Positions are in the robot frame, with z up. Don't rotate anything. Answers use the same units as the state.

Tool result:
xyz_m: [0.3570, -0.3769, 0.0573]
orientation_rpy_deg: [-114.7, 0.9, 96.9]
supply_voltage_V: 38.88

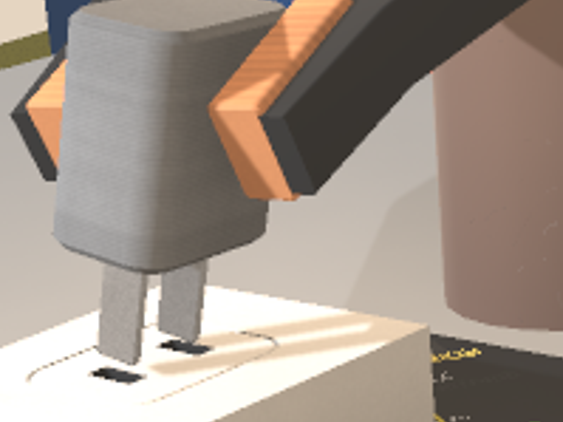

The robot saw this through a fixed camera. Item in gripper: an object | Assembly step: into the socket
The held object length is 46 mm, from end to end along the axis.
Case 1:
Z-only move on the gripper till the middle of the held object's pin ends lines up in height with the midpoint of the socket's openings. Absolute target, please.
[0.3570, -0.3769, 0.0553]
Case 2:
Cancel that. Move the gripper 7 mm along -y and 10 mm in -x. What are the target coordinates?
[0.3470, -0.3839, 0.0573]
